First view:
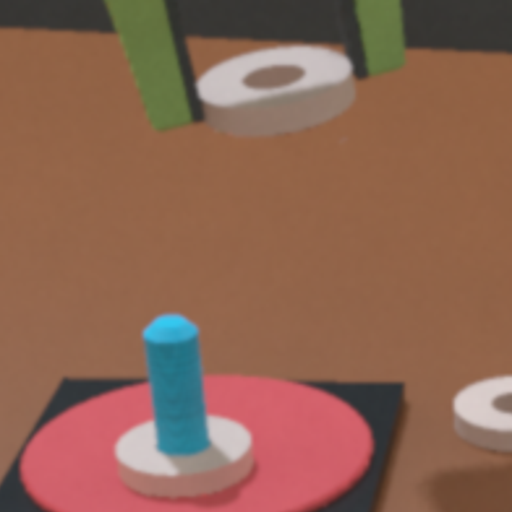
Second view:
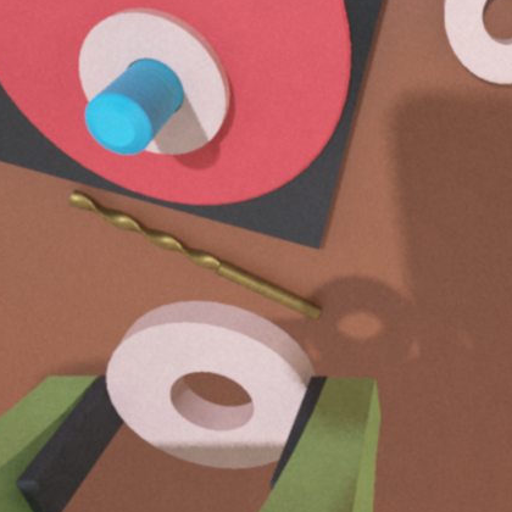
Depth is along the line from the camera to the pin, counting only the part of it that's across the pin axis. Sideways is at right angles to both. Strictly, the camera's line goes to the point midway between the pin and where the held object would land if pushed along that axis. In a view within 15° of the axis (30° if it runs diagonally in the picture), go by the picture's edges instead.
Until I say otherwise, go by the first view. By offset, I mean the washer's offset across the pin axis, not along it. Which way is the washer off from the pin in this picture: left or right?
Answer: right
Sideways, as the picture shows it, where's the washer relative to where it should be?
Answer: Too far right
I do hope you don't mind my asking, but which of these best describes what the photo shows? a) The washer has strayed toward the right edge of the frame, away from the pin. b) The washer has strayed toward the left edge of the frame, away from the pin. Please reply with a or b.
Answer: a
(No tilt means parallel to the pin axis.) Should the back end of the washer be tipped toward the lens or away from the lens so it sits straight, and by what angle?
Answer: Away from the lens, 4°
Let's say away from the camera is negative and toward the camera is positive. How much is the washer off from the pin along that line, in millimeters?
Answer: +16.4 mm
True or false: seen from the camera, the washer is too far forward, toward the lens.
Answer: True
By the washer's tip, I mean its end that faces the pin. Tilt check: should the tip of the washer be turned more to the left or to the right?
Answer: left
